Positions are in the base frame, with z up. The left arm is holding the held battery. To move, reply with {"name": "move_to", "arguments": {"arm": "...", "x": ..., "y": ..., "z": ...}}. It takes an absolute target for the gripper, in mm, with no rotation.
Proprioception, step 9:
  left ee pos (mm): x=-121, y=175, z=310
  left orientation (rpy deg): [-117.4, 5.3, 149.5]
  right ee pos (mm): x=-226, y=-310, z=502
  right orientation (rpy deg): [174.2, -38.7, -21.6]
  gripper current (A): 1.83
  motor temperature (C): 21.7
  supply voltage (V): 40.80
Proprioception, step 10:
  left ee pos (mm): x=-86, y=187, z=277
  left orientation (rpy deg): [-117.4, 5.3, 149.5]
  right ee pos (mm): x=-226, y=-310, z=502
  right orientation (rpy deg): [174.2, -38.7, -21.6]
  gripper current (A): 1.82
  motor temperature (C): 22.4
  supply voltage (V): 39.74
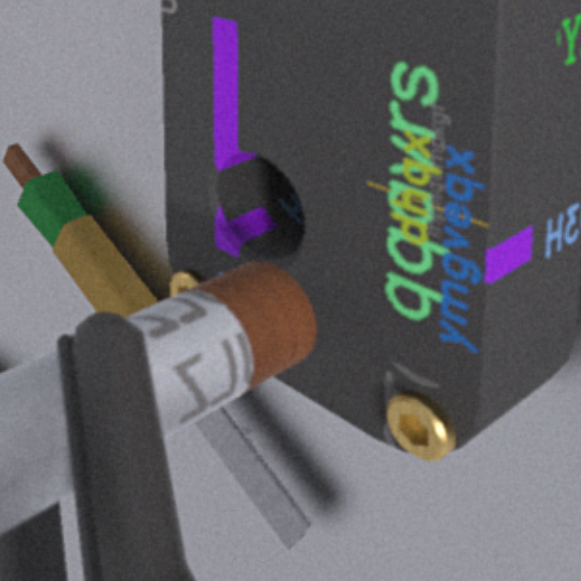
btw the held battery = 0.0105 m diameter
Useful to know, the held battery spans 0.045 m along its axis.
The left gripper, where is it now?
x=-86, y=187, z=277

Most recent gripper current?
1.82 A

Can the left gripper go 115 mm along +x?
{"name": "move_to", "arguments": {"arm": "left", "x": 29, "y": 187, "z": 277}}

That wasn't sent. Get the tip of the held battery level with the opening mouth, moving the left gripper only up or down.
{"name": "move_to", "arguments": {"arm": "left", "x": -86, "y": 187, "z": 271}}
